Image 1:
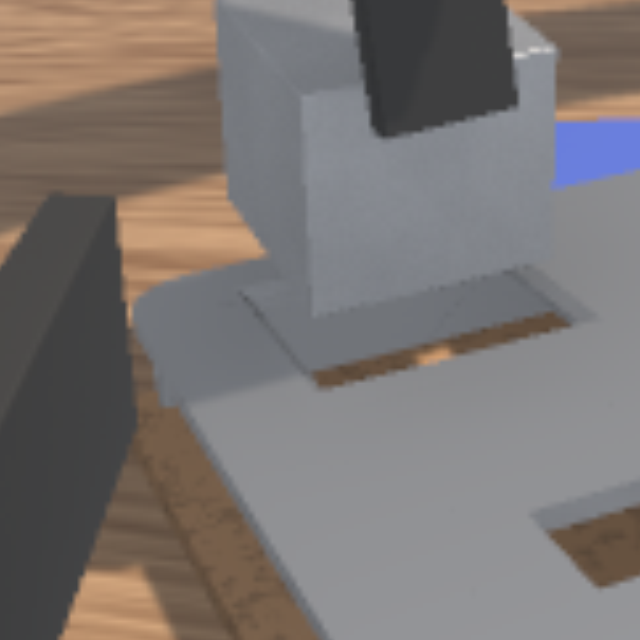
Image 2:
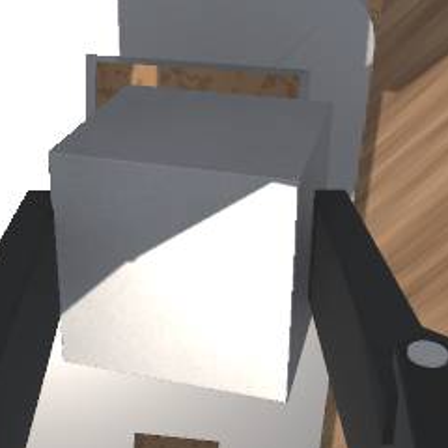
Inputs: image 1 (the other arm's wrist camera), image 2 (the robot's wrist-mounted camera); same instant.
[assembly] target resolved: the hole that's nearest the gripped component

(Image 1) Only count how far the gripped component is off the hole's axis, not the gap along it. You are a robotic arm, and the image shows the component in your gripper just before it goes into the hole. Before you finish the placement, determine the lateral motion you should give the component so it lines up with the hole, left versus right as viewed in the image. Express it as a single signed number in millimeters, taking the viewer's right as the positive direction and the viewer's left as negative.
+3 mm
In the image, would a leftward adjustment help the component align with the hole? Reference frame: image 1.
No
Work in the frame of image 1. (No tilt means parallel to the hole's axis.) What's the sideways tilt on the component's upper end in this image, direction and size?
Right, 5°
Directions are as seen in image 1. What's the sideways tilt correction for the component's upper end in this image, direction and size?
Left, 5°
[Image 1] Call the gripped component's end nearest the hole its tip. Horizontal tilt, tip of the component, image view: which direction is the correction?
Right
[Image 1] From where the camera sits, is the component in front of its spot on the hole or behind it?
behind
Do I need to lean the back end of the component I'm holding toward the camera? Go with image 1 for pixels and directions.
No.
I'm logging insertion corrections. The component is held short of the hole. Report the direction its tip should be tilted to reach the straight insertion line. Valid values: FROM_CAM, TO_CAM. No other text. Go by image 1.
TO_CAM
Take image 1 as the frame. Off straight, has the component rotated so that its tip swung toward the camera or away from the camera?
Away from the camera
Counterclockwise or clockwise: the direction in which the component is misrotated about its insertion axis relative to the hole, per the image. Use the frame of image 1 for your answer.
counterclockwise
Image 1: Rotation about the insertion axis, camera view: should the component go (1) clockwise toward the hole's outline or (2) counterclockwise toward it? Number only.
1
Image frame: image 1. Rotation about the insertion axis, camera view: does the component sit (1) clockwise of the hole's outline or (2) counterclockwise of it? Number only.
2
